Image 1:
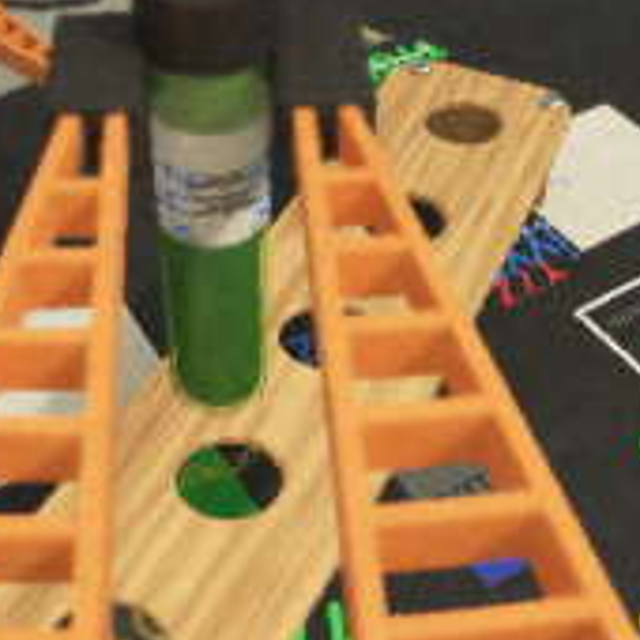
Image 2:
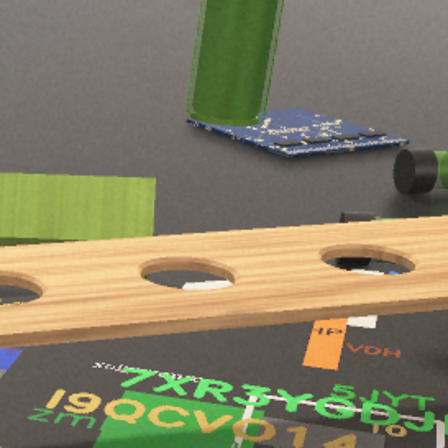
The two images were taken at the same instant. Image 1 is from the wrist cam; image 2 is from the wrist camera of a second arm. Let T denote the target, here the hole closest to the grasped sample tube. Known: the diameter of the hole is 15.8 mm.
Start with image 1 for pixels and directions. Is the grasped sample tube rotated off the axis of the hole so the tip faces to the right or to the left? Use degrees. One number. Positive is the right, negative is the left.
1
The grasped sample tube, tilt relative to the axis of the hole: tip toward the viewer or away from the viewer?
away
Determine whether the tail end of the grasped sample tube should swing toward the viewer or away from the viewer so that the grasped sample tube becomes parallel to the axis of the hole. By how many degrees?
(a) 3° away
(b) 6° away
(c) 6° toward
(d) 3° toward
a
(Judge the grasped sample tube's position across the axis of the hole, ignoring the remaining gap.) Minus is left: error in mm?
-1.2 mm
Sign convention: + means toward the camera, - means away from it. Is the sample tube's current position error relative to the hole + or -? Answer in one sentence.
The error is +.
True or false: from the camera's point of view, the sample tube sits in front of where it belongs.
True
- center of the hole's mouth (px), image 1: [228, 474]
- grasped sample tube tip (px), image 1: [219, 382]
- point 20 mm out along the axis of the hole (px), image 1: [228, 385]
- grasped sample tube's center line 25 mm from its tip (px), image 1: [214, 247]
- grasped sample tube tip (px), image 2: [224, 119]
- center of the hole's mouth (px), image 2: [187, 272]
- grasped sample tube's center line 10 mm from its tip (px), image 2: [234, 54]
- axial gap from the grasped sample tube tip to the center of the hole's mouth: 25.1 mm
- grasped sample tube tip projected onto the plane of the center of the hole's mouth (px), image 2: [208, 269]
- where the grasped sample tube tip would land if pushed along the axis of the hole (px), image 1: [220, 495]
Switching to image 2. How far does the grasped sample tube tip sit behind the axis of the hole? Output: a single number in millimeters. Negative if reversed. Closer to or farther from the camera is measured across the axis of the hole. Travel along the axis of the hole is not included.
2.5
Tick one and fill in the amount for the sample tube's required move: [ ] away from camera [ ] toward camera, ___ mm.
Toward camera, 2.5 mm
